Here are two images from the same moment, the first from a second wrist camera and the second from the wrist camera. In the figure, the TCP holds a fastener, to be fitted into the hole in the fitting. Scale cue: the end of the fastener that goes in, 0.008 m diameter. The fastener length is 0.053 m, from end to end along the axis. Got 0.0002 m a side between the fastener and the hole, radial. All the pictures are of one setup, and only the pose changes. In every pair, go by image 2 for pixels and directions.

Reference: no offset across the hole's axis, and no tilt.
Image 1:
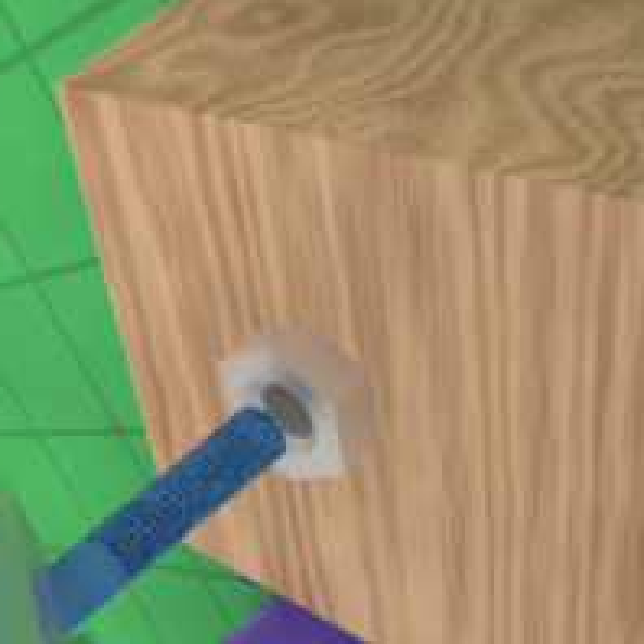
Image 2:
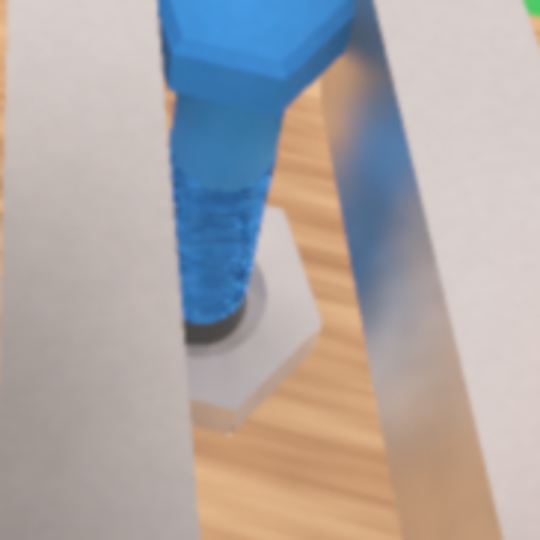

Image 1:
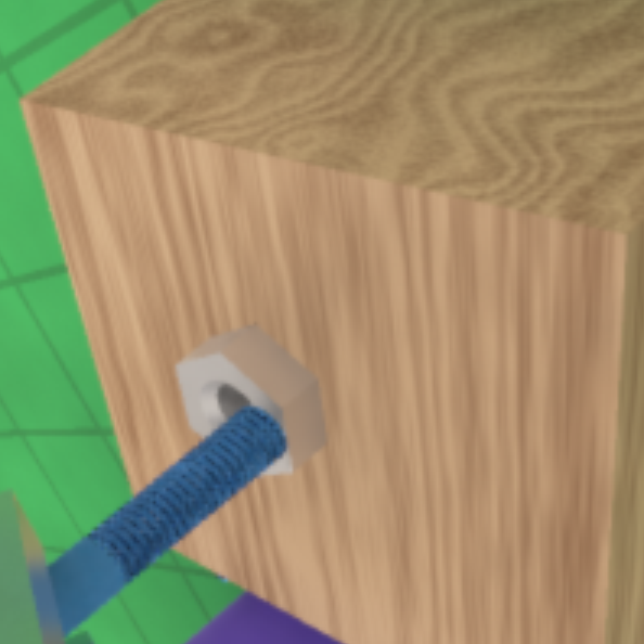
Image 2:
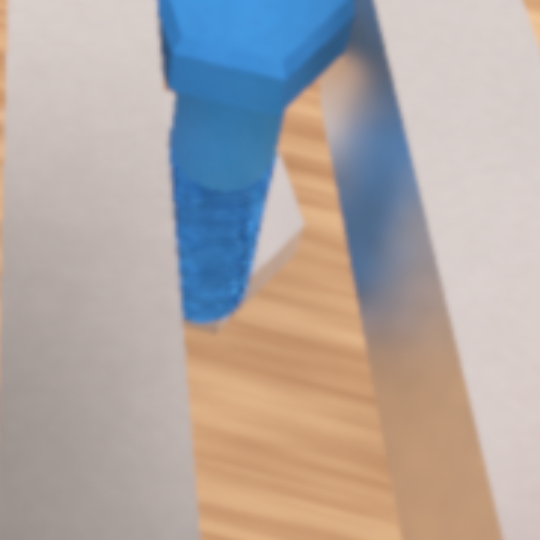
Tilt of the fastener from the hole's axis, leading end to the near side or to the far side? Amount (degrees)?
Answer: 0 deg
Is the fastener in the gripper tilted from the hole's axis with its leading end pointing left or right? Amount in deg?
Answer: 0 deg
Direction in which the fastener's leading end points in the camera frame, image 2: [0.00, 0.49, 0.87]

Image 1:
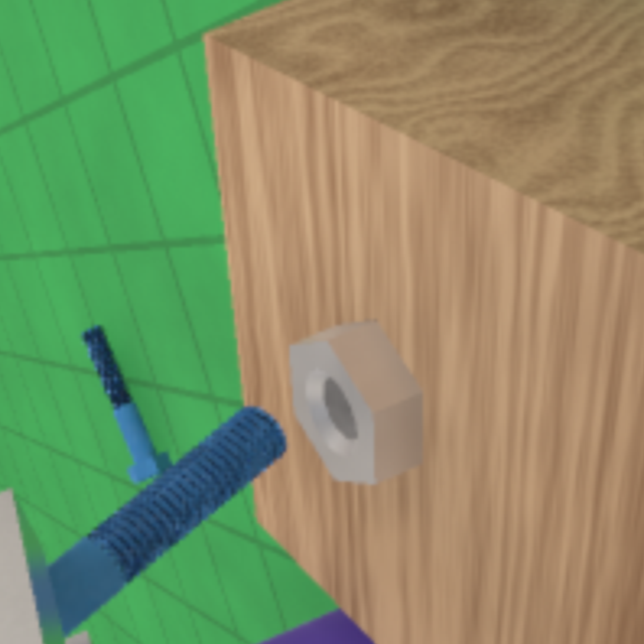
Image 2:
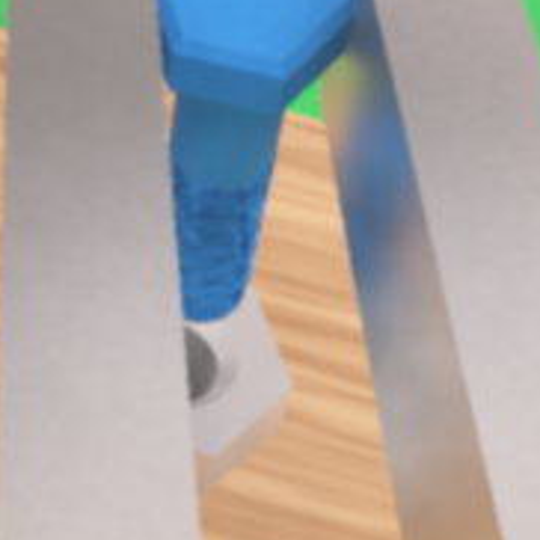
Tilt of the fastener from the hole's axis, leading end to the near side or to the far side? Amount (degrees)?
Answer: 18 deg to the far side
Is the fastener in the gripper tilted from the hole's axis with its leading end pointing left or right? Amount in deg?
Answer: 3 deg right
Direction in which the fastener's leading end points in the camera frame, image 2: [0.00, 0.49, 0.87]

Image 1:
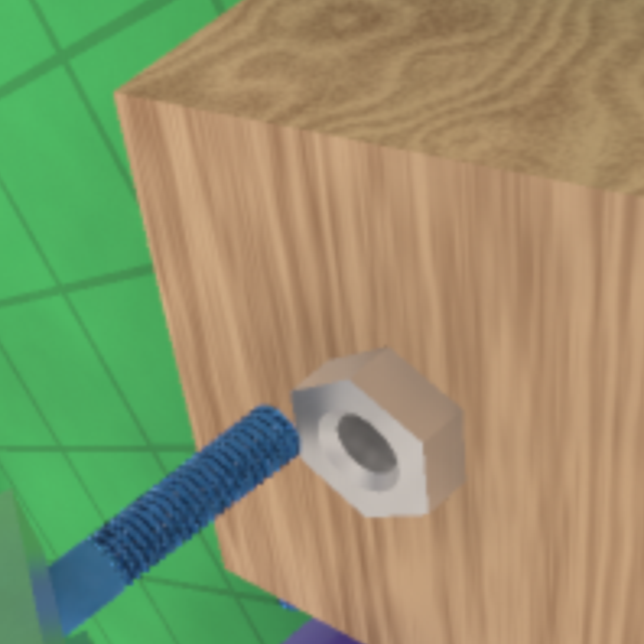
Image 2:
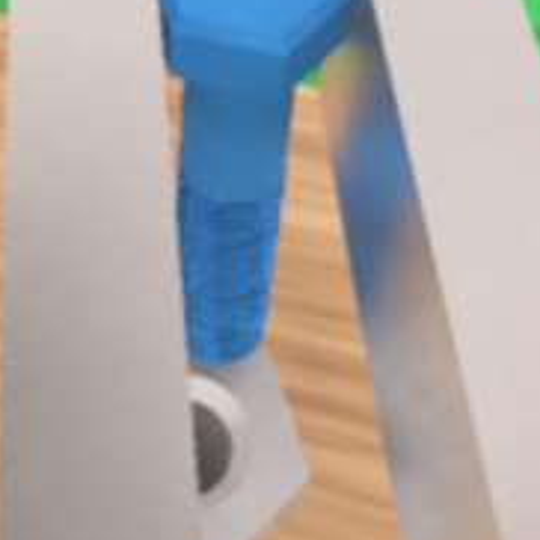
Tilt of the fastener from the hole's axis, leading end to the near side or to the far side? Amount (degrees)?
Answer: 5 deg to the near side
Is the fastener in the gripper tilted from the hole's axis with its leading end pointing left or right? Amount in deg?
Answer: 3 deg right
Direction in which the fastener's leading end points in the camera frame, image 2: [0.02, 0.57, 0.82]

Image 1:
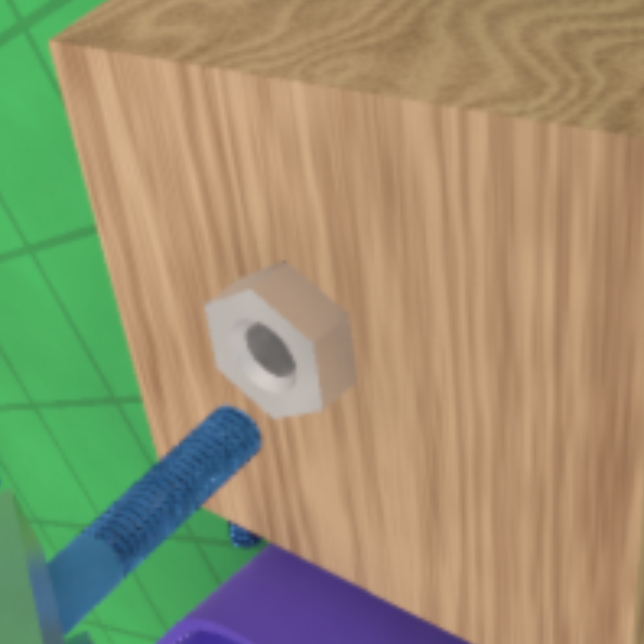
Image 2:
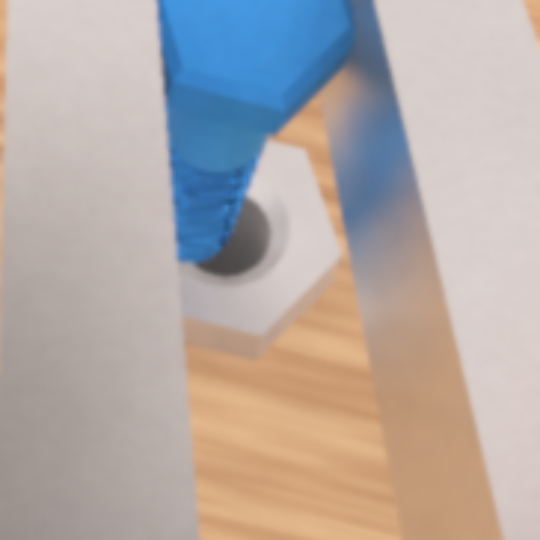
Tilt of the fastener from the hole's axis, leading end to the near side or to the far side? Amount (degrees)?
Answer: 7 deg to the far side
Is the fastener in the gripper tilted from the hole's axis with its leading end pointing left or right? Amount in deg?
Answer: 3 deg left
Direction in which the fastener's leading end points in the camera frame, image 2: [-0.02, 0.37, 0.93]

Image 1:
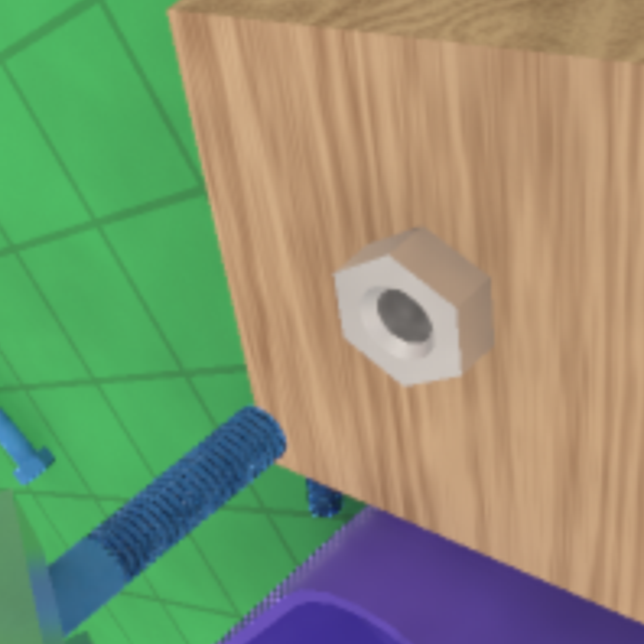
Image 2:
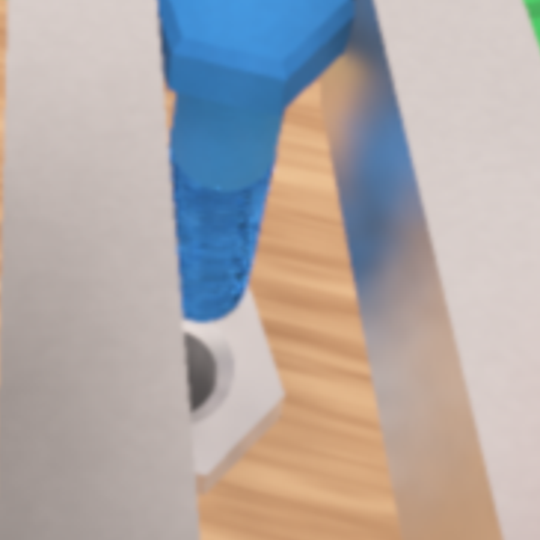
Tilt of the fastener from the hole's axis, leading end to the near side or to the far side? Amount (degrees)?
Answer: 0 deg
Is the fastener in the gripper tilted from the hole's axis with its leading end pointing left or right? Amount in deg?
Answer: 2 deg left
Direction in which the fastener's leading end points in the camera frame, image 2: [0.00, 0.49, 0.87]
